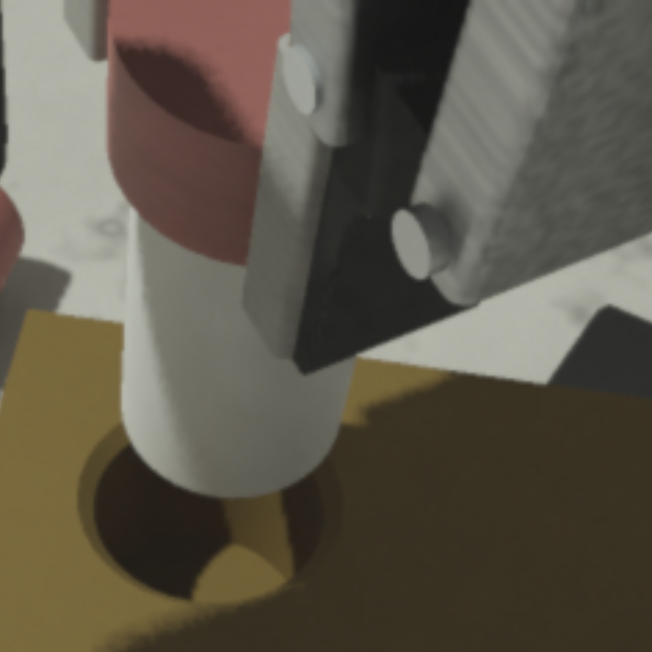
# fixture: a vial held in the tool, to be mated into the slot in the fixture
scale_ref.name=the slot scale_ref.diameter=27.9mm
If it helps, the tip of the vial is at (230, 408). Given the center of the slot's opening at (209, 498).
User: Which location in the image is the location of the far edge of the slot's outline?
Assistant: (220, 411)
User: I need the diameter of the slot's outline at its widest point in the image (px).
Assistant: 233
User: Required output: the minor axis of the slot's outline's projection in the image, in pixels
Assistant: 181
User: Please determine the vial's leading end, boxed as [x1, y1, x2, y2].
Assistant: [132, 327, 329, 492]
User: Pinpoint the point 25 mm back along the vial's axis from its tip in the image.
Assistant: (250, 268)
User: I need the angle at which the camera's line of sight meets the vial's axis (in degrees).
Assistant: 33
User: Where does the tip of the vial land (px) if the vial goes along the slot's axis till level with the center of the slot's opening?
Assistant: (218, 501)
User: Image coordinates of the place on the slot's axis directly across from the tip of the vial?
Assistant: (220, 404)
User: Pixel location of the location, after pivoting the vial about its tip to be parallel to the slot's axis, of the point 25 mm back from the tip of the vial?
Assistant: (251, 242)
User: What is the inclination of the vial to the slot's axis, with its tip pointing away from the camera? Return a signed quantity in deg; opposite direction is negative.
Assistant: 8
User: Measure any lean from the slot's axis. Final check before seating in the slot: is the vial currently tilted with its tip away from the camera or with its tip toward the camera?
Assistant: It is tilted with its tip 8° away from the camera.
